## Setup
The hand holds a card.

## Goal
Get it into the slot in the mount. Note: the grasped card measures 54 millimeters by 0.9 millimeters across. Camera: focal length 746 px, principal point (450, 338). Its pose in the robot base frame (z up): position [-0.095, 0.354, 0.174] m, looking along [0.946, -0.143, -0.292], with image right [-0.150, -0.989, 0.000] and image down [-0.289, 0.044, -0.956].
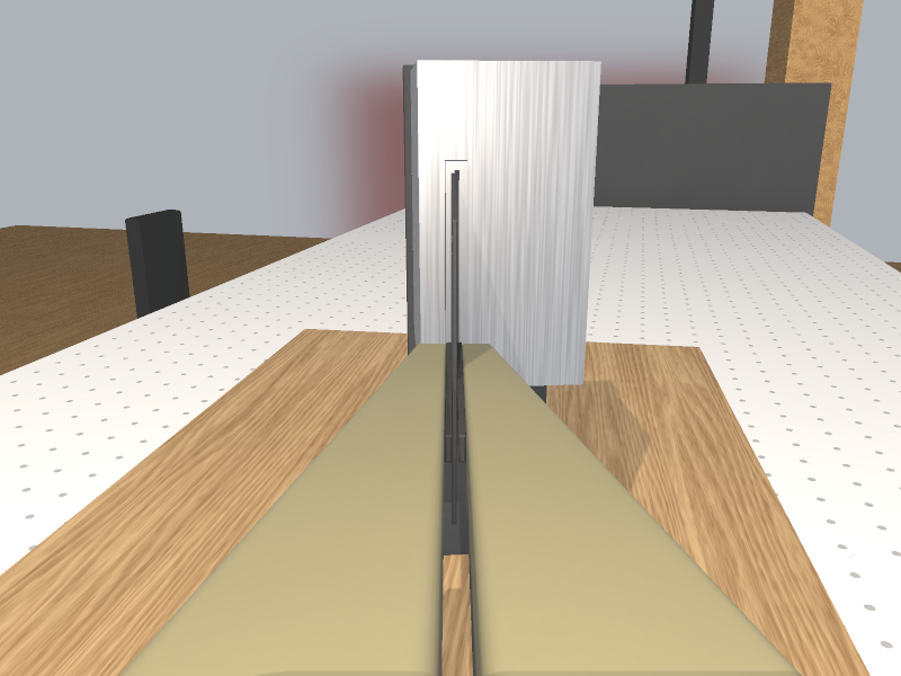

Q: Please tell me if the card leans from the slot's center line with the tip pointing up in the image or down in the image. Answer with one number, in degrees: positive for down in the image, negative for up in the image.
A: -0.3
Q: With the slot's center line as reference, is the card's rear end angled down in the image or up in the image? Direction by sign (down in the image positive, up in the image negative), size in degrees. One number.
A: 0.3
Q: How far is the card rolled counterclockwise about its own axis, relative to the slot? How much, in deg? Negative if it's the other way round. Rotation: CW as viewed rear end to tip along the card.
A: 0.0
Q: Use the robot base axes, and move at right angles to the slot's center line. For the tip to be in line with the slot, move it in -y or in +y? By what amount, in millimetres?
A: -y, 1 mm
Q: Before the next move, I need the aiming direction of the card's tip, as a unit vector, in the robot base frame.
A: [0.99, -0.15, 0.01]
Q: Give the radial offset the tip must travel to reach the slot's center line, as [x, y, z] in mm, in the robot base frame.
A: [-0.1, -1.1, 0.6]
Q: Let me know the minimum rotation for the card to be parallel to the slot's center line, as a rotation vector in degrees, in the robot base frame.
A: [0, 0, 5]
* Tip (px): (452, 272)
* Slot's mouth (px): (456, 270)
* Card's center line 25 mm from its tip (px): (453, 294)
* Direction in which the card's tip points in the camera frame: [0.00, -0.30, 0.95]
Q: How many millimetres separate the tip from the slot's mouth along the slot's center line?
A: Hard to tell when looking along the axis: roughly 0 to 4 mm. A side view would settle it.
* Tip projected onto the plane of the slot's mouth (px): (452, 272)
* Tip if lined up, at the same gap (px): (456, 270)
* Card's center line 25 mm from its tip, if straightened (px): (461, 293)
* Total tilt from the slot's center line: 4.6°
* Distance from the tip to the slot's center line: 1 mm
